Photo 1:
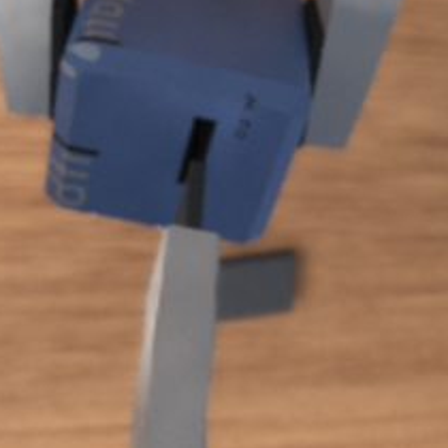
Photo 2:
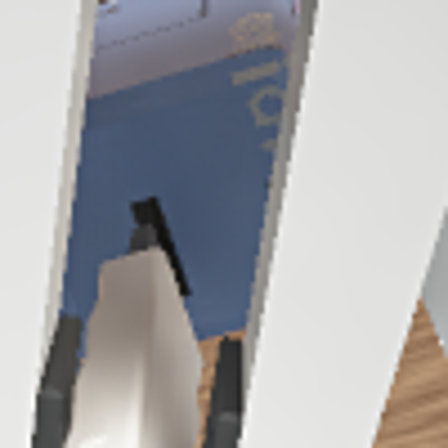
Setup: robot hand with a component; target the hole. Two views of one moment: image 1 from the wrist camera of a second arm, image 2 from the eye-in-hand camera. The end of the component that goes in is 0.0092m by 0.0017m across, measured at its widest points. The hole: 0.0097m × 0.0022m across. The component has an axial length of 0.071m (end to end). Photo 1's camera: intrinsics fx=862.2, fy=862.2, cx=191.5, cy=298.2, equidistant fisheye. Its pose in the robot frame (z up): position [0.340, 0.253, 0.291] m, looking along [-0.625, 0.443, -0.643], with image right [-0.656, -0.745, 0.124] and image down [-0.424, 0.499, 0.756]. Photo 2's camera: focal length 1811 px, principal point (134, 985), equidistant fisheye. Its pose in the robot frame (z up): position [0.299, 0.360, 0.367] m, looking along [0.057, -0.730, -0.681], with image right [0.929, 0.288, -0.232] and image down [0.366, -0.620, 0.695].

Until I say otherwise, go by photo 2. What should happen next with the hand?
It's lined up and straight, so slide it straight in.
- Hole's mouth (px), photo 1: (196, 152)
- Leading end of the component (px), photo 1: (190, 191)
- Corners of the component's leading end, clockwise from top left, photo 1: (191, 160), (206, 163), (189, 221), (175, 218)
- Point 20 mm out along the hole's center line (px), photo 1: (183, 277)
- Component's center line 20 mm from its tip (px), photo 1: (176, 330)
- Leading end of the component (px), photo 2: (159, 271)
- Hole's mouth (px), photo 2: (160, 250)
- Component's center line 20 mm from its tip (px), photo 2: (147, 352)
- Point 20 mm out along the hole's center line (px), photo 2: (149, 324)
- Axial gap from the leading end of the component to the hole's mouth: 6.8 mm
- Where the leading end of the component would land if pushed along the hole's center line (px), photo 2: (162, 248)
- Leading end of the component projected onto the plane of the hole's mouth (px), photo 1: (194, 153)
